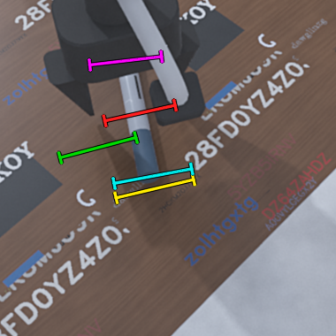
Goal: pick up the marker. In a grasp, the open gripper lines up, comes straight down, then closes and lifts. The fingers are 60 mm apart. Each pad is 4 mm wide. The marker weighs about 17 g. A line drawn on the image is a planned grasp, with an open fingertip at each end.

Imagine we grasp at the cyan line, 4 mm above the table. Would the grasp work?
Yes
